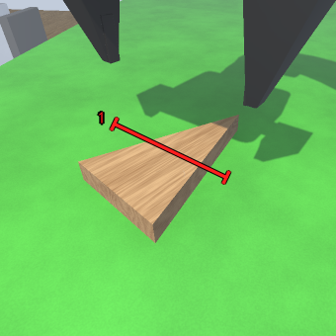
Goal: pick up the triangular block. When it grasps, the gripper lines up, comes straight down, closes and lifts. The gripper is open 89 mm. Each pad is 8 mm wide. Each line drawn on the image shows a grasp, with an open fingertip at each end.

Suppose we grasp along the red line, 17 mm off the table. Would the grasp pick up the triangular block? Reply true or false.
false
